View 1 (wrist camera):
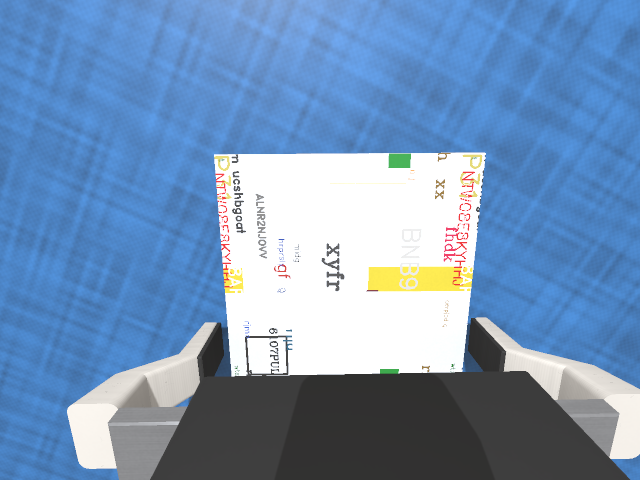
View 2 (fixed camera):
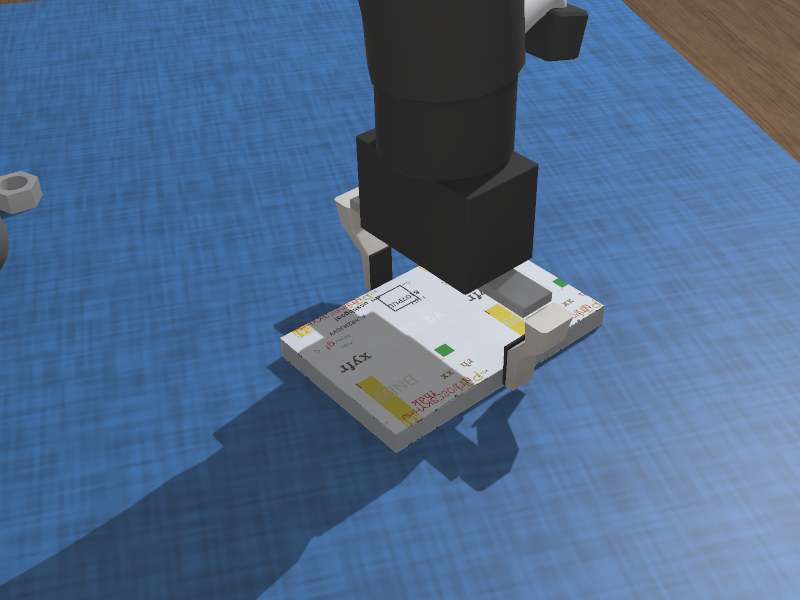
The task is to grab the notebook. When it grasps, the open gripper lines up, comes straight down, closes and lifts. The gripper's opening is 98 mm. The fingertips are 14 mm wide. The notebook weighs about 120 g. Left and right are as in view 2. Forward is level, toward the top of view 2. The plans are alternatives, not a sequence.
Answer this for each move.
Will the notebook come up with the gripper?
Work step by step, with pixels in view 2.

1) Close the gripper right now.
Open fingertips: (382, 287) and (512, 377)
Their height above the table: 7 mm
Way in: clear.
The fingers overlap it by 5 mm from their tips.
Width at the pads: 90 mm
Once gripped, the pads press on it head-on.
Weight: about 120 g
Center of mass: (444, 330), 1 mm horizontally from the middle of where it's gripped
The pads can hold that.
Answer: Yes.

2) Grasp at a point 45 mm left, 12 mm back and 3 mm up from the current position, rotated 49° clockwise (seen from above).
Open fingertips: (335, 408) and (371, 283)
Their height above the table: 10 mm
Way in: clear.
The fingers overlap it by 2 mm from their tips.
They meet a corner or a slope.
That's too steep for friction to hold.
Answer: No.

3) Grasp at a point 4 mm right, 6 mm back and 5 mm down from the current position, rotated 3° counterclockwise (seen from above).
Open fingertips: (386, 303) and (523, 391)
Their height above the table: 2 mm
Way in: a finger hits the notebook at (374, 292).
Answer: No.

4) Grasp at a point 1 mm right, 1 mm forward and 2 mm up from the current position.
Open fingertips: (383, 283) and (513, 373)
Their height above the table: 8 mm
Way in: clear.
The fingers overlap it by 4 mm from their tips.
Width at the pads: 90 mm
Once gripped, the pads press on it head-on.
Weight: about 120 g
Center of mass: (444, 330), 2 mm horizontally from the middle of where it's gripped
The pads can hold that.
Answer: Yes.

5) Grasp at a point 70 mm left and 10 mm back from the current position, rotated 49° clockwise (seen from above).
Open fingertips: (283, 411) and (325, 287)
Their height above the table: 6 mm
Way in: clear.
The fingers overlap it by 6 mm from their tips.
They meet a corner or a slope.
That's too steep for friction to hold.
Answer: No.

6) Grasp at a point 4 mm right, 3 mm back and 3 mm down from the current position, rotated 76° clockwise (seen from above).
Open fingertips: (396, 392) and (502, 290)
Their height above the table: 4 mm
Way in: a finger hits the notebook at (406, 387).
Answer: No.
